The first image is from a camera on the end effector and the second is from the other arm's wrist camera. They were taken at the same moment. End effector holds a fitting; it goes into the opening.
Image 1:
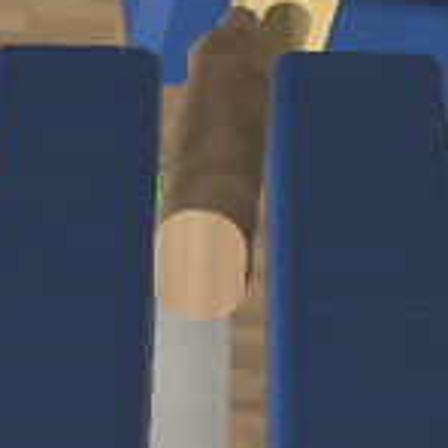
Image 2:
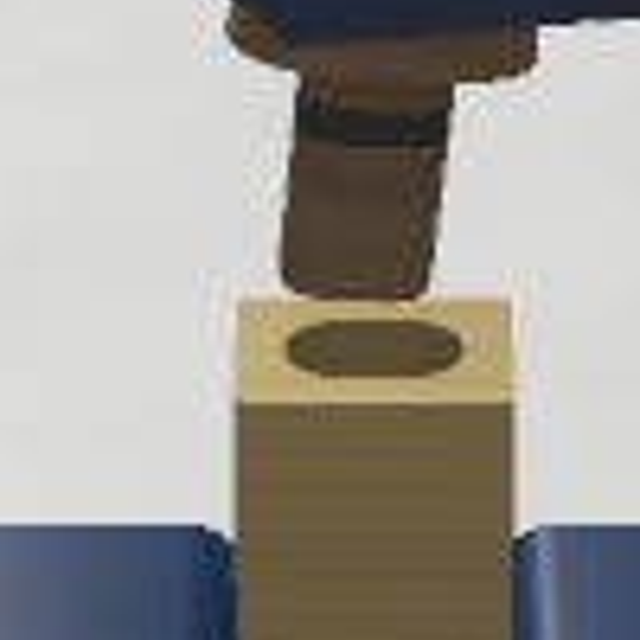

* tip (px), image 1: [239, 32]
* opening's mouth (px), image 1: [283, 30]
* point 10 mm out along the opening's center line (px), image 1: [285, 123]
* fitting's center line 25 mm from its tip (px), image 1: [203, 242]
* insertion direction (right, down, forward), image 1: [0.02, -0.61, 0.79]
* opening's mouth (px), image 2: [374, 348]
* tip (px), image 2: [353, 283]
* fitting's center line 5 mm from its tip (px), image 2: [373, 106]
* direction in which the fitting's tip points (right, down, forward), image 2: [-0.11, 0.91, 0.41]
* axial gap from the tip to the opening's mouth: 0.0 cm
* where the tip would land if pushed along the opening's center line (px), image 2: [353, 298]
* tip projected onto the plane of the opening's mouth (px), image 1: [239, 28]

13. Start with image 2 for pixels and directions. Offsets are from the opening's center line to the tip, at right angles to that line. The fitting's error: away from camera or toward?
Away from the camera.

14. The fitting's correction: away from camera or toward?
Toward the camera.

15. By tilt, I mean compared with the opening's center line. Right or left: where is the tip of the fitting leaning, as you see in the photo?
left

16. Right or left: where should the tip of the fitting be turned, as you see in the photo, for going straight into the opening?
right

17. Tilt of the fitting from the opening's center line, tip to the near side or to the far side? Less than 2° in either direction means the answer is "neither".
near side

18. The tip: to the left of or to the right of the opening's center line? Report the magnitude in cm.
left, 0.1 cm

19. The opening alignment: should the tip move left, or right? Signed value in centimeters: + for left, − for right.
-0.1

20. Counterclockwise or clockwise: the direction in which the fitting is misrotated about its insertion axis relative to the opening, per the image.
counterclockwise
